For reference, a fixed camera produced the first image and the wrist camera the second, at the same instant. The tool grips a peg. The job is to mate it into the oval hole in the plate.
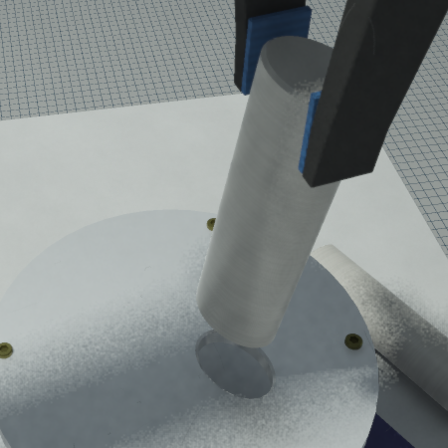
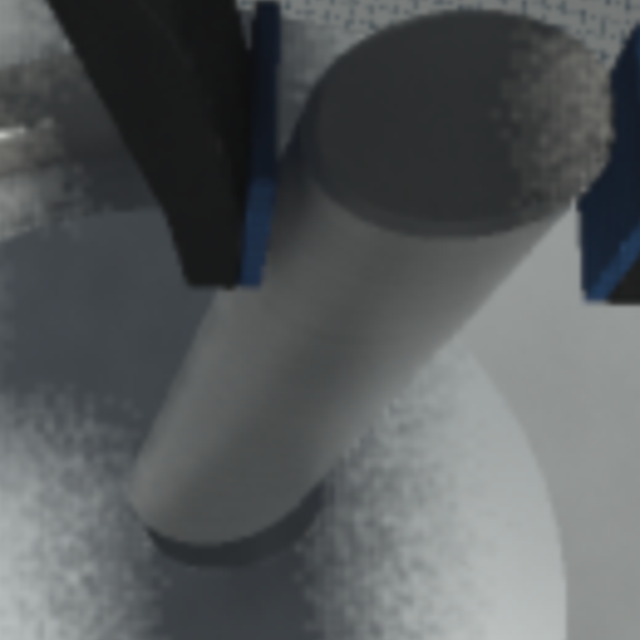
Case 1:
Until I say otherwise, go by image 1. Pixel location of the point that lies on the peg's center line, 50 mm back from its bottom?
[262, 234]

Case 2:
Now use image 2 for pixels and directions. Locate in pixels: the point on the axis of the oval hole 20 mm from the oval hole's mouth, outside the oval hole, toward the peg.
[239, 478]

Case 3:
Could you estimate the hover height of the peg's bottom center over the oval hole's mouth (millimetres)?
27.5 mm

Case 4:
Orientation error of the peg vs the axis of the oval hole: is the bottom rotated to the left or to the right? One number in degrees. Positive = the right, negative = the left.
-9

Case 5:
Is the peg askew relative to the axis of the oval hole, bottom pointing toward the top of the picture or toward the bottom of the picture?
Down

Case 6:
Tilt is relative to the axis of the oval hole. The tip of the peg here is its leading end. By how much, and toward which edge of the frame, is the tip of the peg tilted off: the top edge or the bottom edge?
2° toward the bottom edge

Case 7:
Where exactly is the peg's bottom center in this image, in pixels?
[224, 473]

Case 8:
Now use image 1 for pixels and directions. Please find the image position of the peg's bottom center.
[235, 313]

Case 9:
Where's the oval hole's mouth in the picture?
[234, 363]

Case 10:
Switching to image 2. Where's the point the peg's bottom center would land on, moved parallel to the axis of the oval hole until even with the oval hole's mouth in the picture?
[219, 507]

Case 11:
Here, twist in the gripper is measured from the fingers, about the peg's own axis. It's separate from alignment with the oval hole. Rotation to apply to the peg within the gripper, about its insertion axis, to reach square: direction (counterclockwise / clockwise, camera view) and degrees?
clockwise, 26°

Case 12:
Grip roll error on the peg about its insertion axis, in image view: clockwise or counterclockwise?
counterclockwise

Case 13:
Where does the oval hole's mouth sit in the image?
[234, 503]

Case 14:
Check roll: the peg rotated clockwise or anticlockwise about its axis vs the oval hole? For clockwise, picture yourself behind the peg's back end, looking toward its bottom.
Anticlockwise

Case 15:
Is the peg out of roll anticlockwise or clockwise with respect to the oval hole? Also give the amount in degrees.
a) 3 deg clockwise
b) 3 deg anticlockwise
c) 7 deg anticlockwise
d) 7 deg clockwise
c

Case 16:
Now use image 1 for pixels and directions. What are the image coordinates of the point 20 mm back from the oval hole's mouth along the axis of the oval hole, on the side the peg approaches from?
[239, 331]

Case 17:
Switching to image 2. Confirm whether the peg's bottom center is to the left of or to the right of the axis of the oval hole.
Left

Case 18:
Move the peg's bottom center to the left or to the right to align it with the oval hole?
Right

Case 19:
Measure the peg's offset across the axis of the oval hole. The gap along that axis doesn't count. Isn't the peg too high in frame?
No

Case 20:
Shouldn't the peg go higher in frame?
Yes

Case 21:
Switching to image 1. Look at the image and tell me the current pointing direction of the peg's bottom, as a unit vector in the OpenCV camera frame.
[-0.05, 0.65, 0.76]

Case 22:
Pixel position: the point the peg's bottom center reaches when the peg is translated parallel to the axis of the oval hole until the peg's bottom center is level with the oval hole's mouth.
[229, 357]
